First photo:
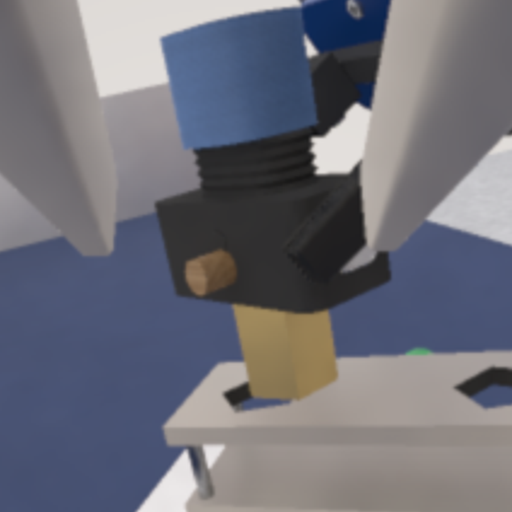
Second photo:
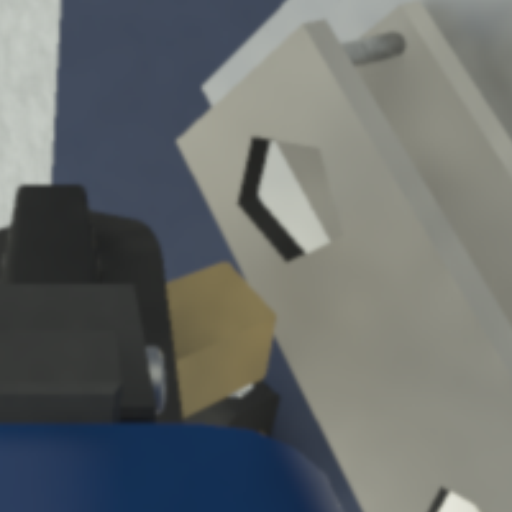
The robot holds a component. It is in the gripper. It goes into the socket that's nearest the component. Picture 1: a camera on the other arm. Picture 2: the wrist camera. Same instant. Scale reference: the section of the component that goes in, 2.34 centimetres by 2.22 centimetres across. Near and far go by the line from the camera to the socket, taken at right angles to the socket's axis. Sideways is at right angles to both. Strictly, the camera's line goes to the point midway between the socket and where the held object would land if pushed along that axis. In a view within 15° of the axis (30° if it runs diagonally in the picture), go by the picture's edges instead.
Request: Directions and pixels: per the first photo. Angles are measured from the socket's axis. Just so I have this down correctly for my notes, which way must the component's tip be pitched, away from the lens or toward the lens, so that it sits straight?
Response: Away
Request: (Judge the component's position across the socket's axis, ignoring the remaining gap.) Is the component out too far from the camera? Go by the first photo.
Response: No
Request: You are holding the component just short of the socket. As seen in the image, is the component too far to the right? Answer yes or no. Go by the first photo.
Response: Yes
